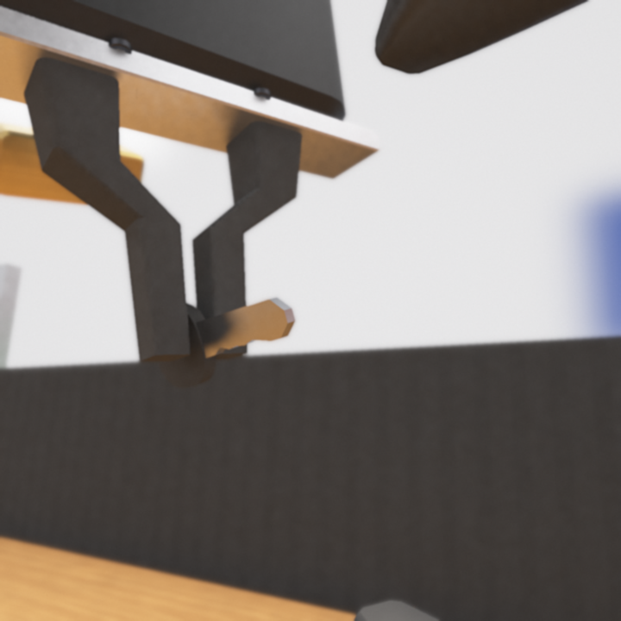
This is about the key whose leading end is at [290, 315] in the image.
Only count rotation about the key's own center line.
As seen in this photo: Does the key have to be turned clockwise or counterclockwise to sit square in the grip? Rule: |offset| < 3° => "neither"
Clockwise
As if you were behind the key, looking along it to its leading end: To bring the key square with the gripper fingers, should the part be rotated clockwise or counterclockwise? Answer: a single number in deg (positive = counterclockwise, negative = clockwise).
14.8
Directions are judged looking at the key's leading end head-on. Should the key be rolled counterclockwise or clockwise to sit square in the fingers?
Clockwise
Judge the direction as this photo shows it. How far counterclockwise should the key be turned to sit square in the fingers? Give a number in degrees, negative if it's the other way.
-14.8
